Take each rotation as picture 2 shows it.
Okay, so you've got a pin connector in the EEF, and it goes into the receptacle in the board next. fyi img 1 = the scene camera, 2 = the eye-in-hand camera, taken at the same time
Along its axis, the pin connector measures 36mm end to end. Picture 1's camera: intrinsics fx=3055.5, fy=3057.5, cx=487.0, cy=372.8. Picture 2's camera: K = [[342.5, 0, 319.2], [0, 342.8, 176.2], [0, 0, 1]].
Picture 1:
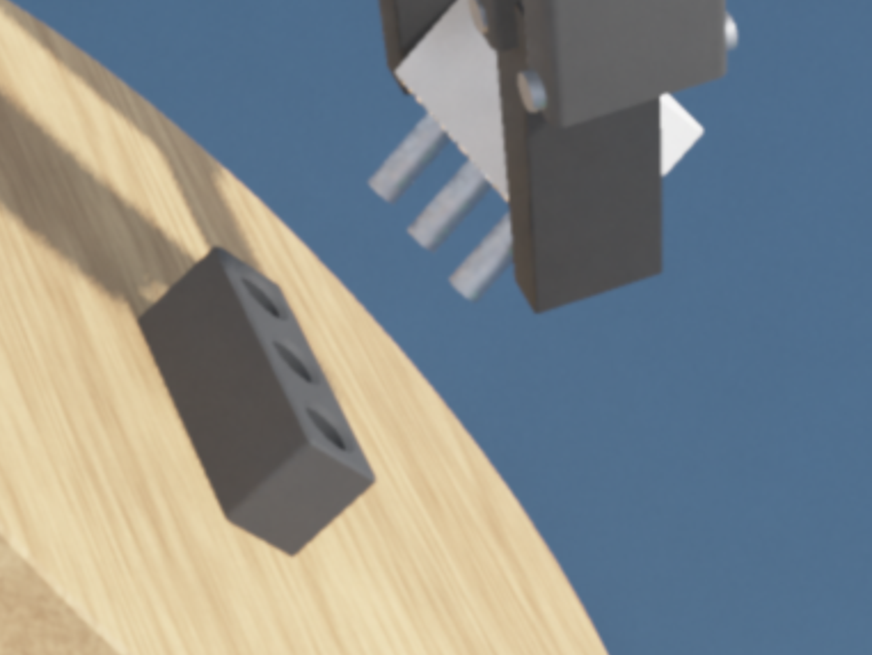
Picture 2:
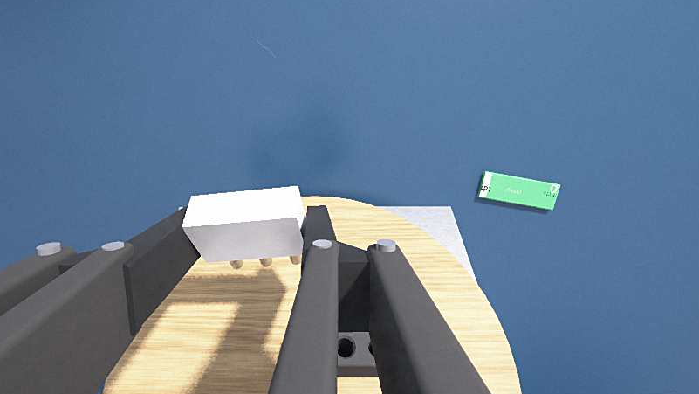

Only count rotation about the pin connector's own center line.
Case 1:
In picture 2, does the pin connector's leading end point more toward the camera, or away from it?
Away

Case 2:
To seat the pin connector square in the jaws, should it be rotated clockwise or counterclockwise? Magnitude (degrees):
0 degrees
